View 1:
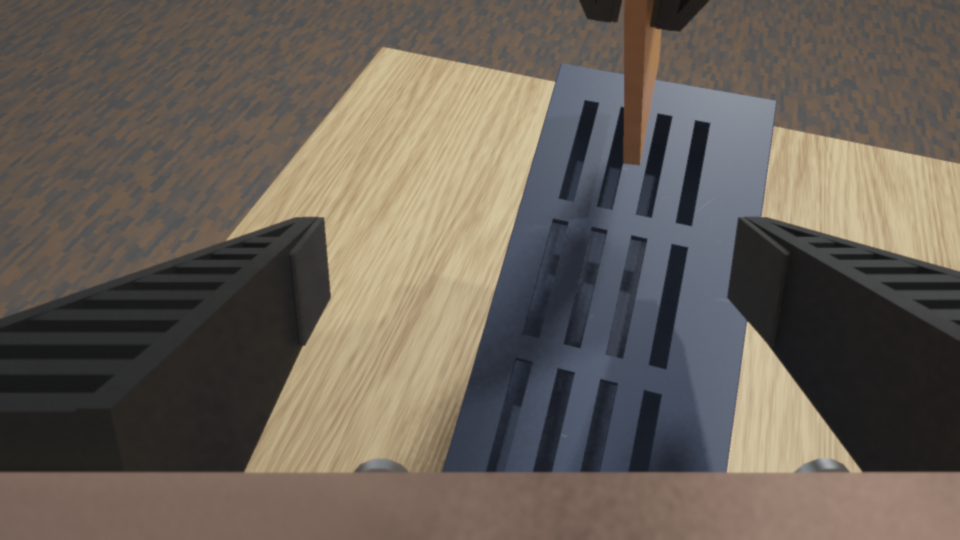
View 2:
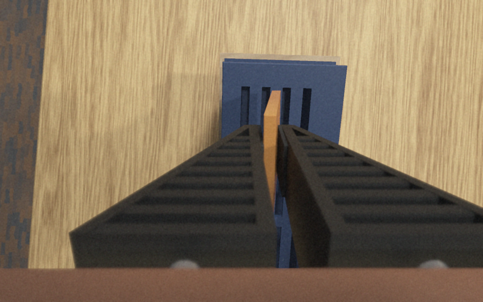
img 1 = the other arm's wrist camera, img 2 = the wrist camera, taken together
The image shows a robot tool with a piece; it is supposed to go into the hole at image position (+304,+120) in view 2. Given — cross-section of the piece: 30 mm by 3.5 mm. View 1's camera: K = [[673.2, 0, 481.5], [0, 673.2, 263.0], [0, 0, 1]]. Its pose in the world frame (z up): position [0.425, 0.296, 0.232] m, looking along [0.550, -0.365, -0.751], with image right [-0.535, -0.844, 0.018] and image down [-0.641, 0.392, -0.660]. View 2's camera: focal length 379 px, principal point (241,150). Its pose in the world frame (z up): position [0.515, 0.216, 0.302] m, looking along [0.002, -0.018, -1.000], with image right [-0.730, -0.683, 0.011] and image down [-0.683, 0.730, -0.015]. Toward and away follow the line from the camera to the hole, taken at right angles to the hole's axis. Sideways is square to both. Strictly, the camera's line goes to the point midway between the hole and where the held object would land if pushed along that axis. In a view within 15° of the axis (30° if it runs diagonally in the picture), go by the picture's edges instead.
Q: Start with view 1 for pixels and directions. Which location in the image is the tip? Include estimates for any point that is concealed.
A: (642,110)

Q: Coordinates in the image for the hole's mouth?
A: (693,171)

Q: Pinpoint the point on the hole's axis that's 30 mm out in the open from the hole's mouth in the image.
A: (724,95)

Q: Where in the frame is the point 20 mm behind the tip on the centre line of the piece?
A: (644,46)

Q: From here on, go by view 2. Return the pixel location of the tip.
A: (275,125)

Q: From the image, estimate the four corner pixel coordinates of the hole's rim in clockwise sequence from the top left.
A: (303,88), (311,88), (306,151), (298,150)

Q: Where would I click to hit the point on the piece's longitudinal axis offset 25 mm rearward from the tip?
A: (273,140)

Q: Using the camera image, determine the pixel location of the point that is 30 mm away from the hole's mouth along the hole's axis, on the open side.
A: (316,137)

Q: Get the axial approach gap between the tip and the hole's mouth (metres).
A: 0.0183

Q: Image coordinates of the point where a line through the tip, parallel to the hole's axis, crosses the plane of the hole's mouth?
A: (272,116)

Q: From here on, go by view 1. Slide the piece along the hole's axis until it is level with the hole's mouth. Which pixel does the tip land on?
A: (631,154)

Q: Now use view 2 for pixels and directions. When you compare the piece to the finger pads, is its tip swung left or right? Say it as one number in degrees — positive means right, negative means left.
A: 7

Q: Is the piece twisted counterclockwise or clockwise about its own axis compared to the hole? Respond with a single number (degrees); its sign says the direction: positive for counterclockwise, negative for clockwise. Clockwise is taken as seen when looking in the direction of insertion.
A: 2

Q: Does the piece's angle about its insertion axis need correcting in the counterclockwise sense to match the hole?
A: No.

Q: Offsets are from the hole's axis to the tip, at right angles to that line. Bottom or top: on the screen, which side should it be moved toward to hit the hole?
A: bottom

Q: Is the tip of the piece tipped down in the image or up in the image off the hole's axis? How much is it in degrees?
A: 1° down

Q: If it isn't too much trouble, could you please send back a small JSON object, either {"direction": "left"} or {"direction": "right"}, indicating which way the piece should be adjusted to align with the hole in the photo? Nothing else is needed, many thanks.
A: {"direction": "right"}

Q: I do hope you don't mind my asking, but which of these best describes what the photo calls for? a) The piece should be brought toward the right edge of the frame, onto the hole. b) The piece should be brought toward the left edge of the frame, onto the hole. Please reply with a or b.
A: a

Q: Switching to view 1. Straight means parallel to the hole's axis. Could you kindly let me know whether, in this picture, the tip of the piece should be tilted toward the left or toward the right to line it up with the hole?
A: The tip should be tilted toward the left.

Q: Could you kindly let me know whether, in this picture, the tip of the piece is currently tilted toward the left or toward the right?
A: The tip is tilted toward the right.
